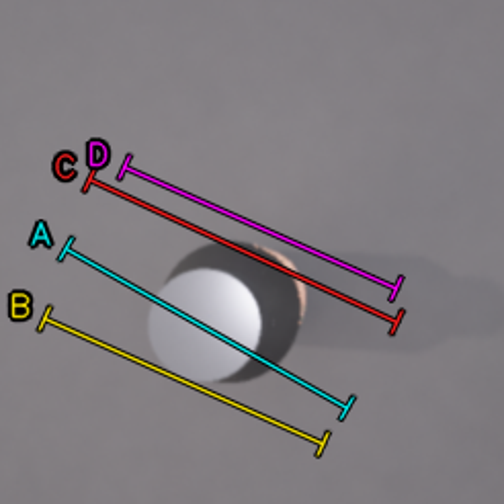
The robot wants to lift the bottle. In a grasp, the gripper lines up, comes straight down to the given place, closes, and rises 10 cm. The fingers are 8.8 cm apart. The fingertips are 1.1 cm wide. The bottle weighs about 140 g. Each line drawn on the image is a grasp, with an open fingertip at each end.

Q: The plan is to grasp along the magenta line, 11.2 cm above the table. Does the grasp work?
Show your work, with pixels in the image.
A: Open fingertips: [124, 167] and [396, 288]
Way in: clear.
Between the pads: nothing. They close 0.9 cm to the side of it.
Answer: No.
